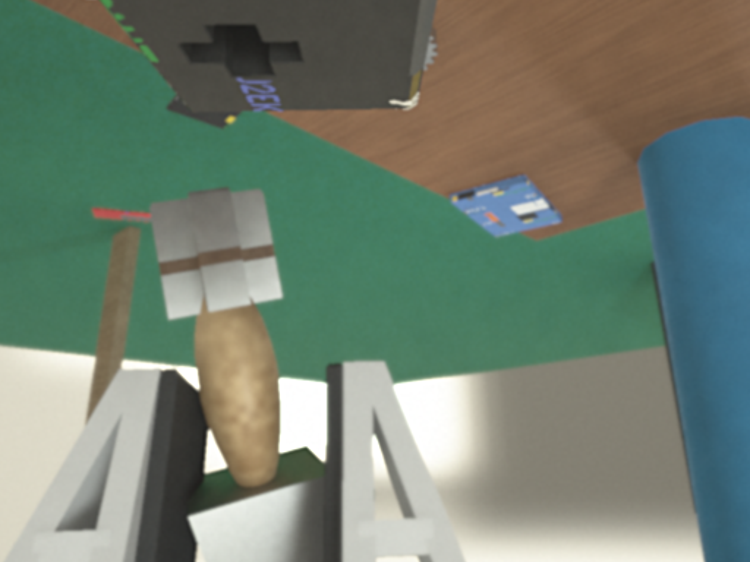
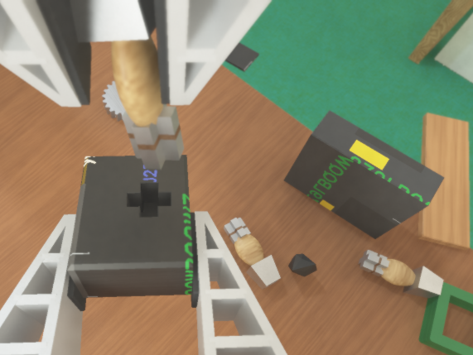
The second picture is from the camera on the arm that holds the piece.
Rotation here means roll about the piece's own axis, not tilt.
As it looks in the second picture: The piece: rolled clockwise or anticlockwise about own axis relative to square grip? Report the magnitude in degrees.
clockwise, 17.4°

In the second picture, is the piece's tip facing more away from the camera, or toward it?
away

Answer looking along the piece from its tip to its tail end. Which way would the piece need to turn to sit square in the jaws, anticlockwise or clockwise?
clockwise

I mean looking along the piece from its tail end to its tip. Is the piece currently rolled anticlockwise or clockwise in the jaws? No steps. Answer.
clockwise
